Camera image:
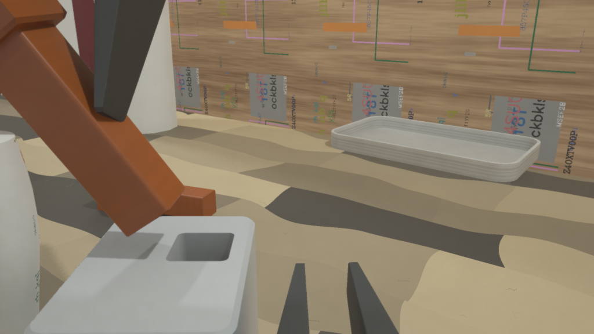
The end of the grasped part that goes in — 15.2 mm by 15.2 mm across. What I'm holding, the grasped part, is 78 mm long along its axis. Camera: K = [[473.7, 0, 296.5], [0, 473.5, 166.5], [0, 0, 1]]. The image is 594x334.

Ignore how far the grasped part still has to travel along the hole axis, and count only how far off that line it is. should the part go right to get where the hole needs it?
yes
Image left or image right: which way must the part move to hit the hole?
Image right
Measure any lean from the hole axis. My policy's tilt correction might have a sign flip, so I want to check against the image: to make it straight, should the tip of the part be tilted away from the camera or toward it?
The tip should be tilted away from the camera.
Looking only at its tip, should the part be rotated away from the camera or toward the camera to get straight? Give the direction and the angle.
Away from the camera, 10.9°
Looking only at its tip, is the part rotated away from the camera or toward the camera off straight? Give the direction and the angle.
Toward the camera, 10.9°
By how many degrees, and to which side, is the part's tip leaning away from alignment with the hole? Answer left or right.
32.9 degrees, right
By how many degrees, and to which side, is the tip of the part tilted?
32.9° to the right
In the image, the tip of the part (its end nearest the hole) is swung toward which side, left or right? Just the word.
right
